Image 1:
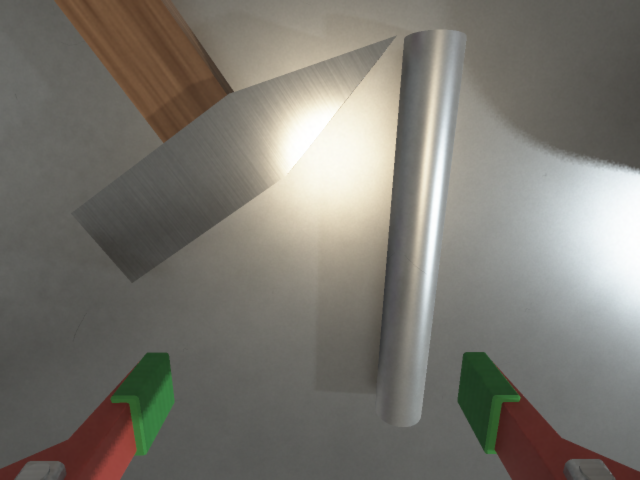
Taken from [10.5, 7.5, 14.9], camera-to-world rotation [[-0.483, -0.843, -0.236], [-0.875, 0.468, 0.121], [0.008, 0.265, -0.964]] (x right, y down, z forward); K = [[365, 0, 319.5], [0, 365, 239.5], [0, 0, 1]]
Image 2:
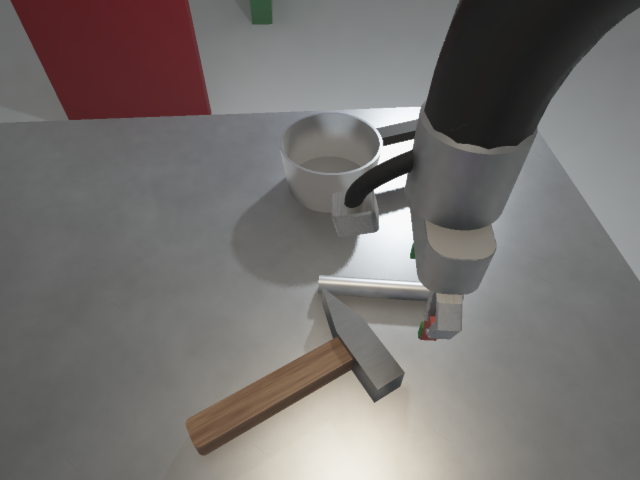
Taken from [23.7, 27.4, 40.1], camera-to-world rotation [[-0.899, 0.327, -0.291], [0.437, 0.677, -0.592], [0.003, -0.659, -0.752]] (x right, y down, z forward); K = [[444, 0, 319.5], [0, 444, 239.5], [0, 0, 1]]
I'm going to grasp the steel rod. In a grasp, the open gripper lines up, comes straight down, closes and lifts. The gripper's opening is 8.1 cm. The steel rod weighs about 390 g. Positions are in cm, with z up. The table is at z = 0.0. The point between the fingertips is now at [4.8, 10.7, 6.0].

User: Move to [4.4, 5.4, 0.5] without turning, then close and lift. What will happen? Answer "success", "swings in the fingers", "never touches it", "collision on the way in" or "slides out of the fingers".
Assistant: success

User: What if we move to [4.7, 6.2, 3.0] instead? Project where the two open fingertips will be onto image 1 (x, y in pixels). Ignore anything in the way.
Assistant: [314, 272] and [547, 272]

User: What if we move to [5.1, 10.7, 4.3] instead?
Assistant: [187, 340] and [437, 340]

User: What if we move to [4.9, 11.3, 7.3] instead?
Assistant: [129, 419] and [456, 418]

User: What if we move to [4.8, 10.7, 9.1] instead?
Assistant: [112, 477] and [518, 475]
